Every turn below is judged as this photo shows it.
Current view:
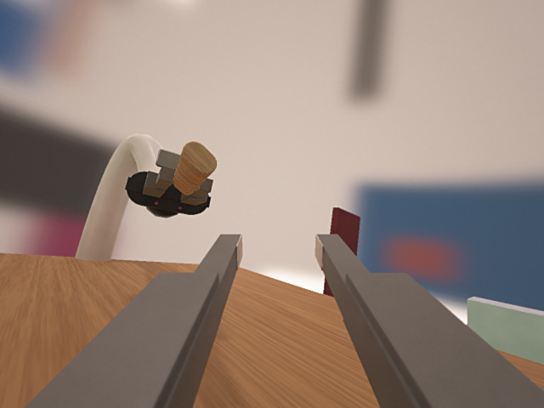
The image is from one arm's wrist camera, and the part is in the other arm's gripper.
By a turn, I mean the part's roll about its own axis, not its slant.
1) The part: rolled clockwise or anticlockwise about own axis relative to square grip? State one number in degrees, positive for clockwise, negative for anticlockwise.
31
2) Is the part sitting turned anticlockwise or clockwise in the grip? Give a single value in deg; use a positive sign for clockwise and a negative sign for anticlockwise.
31
